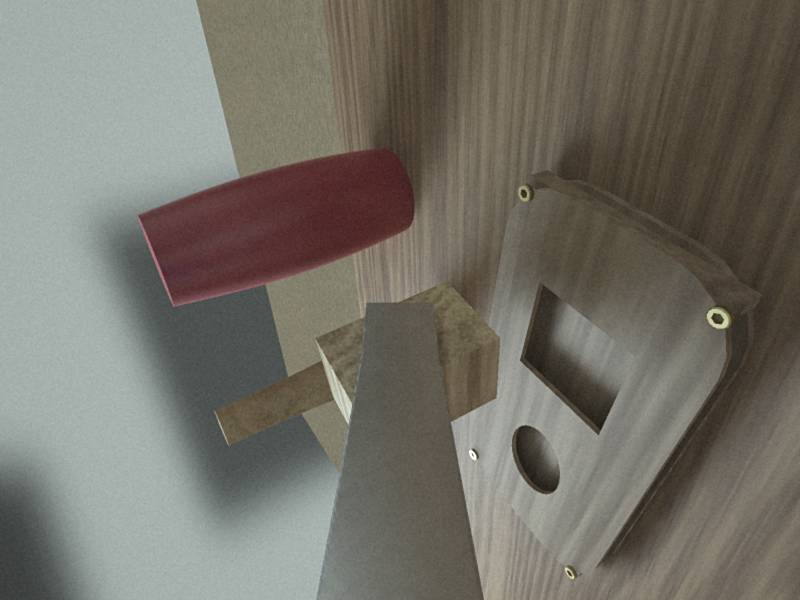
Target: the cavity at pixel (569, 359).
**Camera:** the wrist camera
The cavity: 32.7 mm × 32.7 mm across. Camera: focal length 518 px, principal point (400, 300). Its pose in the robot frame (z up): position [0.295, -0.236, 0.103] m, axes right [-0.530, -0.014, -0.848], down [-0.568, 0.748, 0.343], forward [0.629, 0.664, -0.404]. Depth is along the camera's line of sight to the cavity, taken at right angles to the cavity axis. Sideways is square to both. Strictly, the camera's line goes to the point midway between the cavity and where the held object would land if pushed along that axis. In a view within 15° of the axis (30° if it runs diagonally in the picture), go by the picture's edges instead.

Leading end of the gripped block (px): (471, 339)
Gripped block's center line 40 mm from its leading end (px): (346, 399)
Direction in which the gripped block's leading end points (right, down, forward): [0.88, -0.38, 0.28]

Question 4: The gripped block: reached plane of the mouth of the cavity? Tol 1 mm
No
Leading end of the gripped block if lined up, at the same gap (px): (519, 385)
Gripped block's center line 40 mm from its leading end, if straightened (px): (349, 397)
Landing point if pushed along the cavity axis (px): (519, 317)

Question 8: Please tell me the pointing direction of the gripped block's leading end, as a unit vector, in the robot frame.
[-0.07, -0.11, -0.99]

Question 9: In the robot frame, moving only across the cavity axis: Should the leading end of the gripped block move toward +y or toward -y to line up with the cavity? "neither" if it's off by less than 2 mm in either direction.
neither

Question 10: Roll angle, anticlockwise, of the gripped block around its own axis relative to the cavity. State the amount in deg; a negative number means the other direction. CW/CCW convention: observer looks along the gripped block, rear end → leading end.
+1

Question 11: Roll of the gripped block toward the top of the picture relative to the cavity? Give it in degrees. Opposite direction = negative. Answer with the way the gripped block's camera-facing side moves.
+1

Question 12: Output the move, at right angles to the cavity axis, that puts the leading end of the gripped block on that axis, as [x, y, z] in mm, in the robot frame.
[-20.5, -0.5, 0.0]

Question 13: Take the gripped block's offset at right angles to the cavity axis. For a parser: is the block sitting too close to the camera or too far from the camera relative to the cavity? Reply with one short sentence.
It is too far from the camera.

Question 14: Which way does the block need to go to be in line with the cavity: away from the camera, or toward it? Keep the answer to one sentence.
It needs to go toward the camera.

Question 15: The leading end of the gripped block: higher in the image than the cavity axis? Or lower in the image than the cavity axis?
Higher

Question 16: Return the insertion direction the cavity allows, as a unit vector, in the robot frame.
[0.00, 0.00, -1.00]

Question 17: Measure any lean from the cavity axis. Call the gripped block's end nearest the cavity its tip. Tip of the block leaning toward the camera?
Yes
